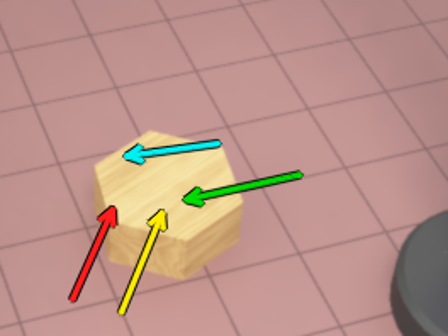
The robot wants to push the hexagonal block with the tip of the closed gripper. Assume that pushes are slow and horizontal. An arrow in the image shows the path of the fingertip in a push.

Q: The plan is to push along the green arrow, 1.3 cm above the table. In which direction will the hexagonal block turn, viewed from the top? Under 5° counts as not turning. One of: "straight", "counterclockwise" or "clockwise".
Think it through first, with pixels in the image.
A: The push goes from (299, 174) to (186, 199).
In the image, it goes mostly left.
The center of mass is at (166, 203).
The push's line passes through the center of mass.
Pushing left, through the center of mass, slides it with almost no turn.
Answer: straight
